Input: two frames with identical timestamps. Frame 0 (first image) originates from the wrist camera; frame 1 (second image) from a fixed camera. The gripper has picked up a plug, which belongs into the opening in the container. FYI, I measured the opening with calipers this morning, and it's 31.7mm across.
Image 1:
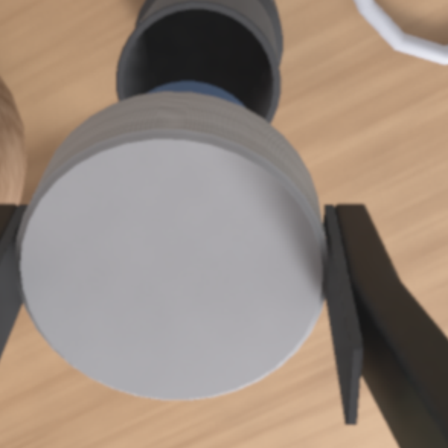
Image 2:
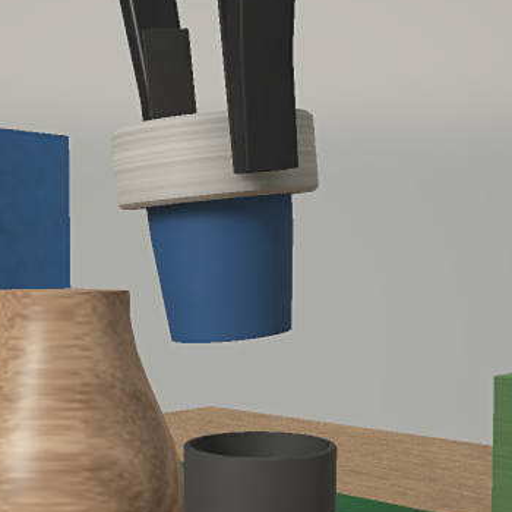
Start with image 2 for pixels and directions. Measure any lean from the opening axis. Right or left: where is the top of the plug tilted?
left
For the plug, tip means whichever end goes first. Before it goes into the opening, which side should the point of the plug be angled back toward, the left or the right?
It should be angled back toward the left.
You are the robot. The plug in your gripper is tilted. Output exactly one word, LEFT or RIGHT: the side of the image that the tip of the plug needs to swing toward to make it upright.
LEFT
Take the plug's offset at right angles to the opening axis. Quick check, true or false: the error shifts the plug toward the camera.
True
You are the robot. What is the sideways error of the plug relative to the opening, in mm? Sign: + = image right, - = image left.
-6.4 mm
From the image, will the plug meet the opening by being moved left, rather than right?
No
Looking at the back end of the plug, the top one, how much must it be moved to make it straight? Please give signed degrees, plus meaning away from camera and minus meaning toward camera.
+2.9°
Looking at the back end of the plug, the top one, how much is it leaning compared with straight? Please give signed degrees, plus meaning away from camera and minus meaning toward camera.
-2.9°
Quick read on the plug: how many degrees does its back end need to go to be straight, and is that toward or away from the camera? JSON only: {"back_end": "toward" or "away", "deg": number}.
{"back_end": "away", "deg": 2.9}
